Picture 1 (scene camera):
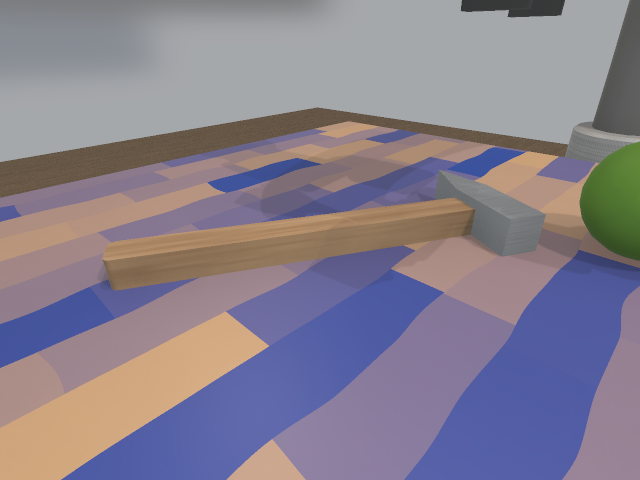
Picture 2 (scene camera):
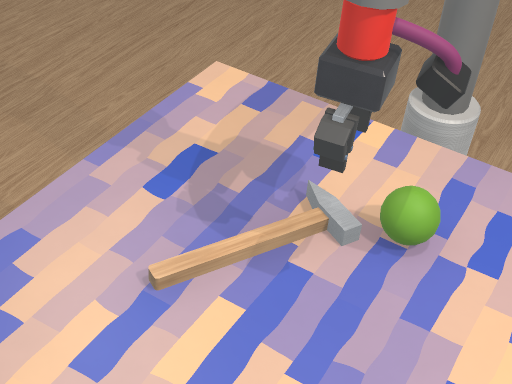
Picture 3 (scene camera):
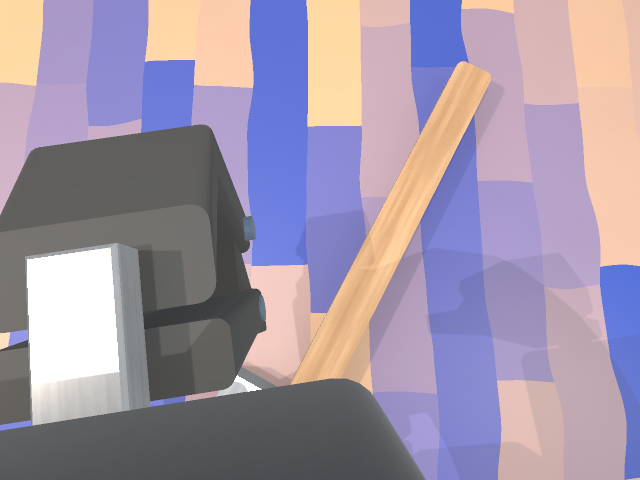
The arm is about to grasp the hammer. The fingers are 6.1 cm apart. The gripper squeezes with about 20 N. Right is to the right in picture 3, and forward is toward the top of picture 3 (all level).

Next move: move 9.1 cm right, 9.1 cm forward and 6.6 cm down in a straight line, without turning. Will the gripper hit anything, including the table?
No
